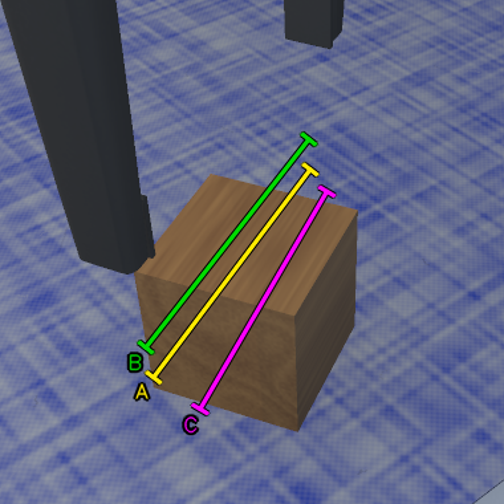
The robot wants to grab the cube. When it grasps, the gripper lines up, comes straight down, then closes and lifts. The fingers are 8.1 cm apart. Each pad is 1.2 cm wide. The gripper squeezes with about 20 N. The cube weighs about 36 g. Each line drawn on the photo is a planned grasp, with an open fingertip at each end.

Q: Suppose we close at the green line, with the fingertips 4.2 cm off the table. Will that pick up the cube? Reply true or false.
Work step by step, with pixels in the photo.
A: Open fingertips: (145, 347) and (308, 139)
Way in: clear.
Between the pads: nothing. They close 0.2 cm short of it.
Answer: false
